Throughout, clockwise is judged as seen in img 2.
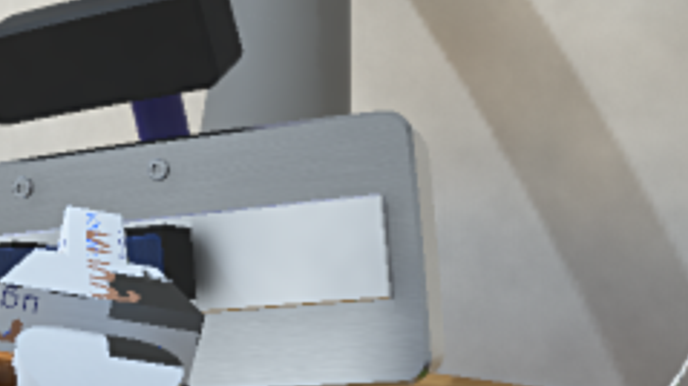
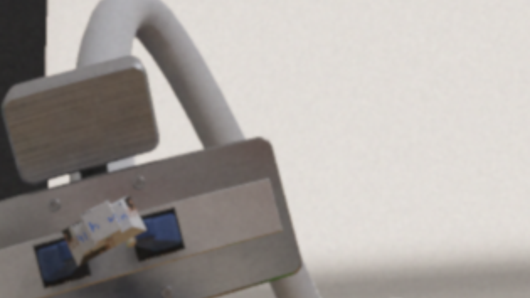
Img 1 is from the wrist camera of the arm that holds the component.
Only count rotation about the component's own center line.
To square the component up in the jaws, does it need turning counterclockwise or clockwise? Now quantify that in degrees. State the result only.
Clockwise, 12.3°
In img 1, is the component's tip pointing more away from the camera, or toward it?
Away
